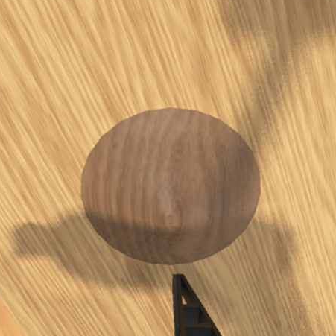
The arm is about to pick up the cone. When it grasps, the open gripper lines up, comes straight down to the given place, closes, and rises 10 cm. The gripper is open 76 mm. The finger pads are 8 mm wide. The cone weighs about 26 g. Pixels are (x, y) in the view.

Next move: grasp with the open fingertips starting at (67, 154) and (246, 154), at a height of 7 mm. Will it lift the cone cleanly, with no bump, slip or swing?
No
